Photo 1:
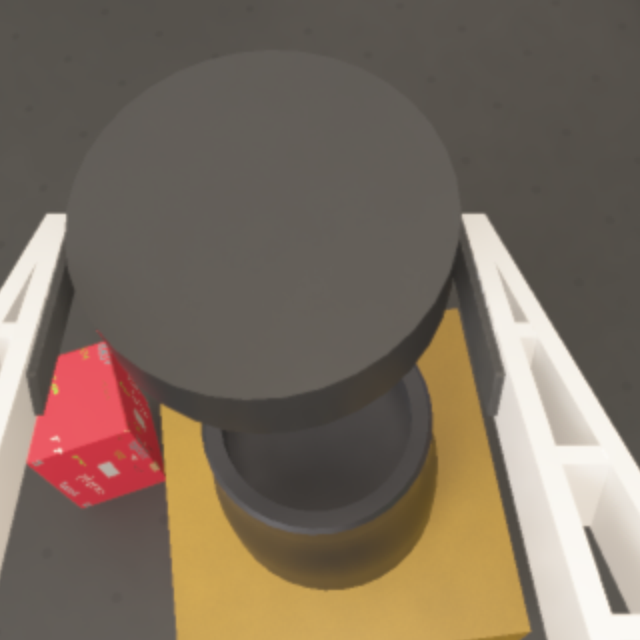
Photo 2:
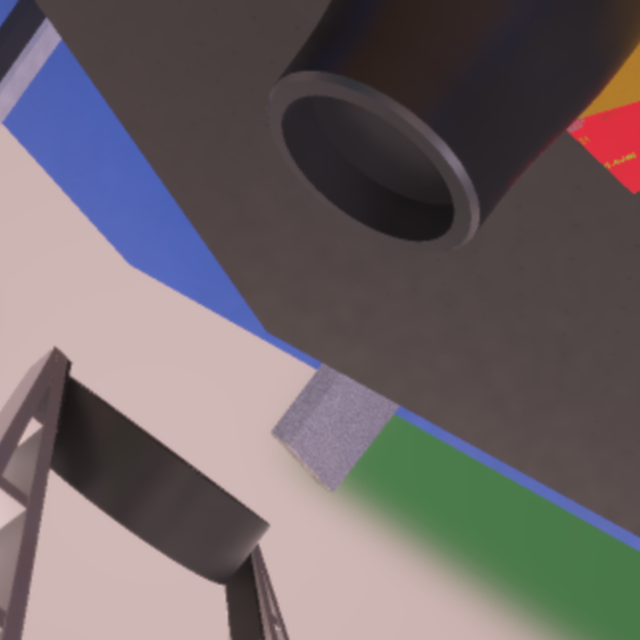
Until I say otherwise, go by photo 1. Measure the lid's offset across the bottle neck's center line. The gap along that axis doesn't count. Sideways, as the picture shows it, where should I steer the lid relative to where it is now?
Further right
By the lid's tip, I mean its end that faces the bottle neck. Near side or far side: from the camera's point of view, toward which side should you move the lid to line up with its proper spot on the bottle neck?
Near side
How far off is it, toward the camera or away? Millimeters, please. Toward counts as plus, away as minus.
-4 mm
